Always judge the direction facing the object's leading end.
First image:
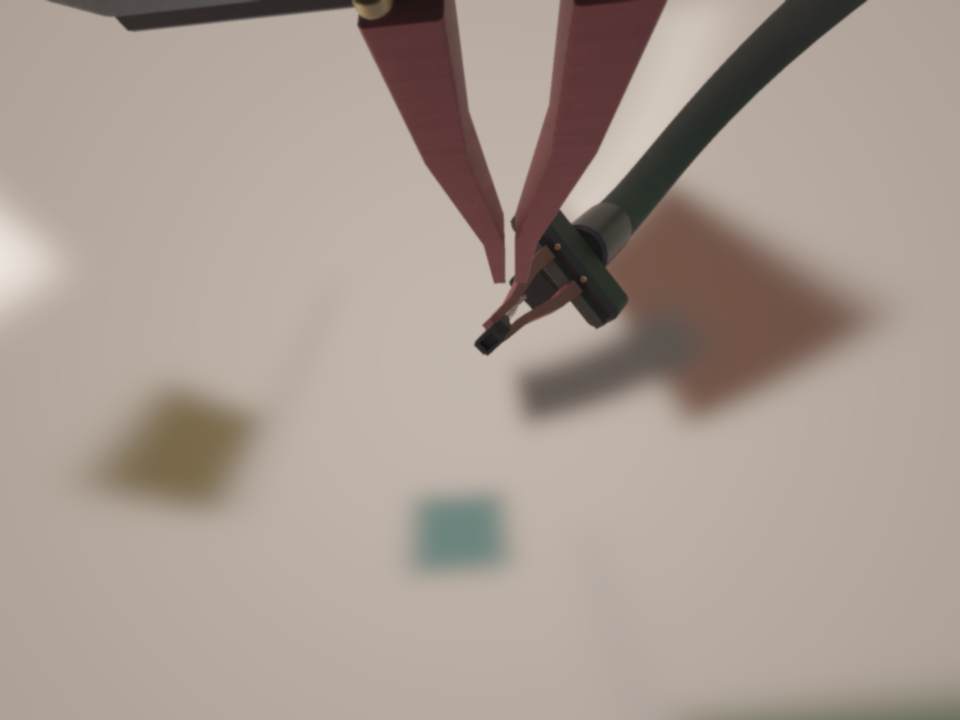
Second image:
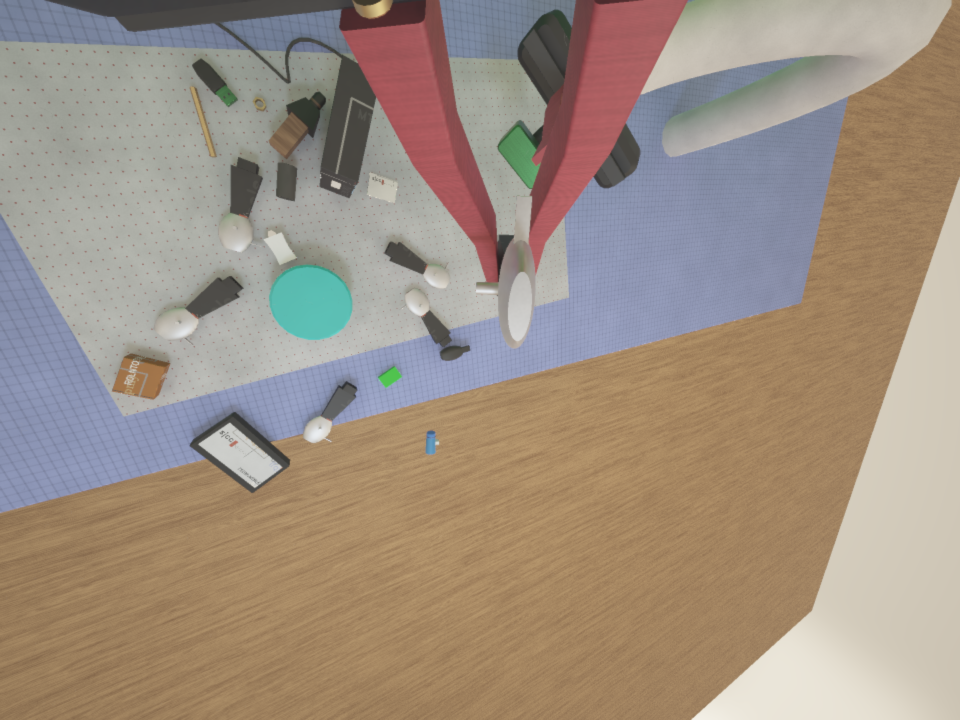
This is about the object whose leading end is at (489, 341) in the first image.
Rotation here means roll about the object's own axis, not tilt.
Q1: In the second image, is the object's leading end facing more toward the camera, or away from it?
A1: Away

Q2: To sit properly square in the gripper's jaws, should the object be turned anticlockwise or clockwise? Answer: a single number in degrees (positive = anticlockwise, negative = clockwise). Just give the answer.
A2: -4

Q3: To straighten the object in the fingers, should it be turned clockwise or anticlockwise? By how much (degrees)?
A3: Clockwise, 4°
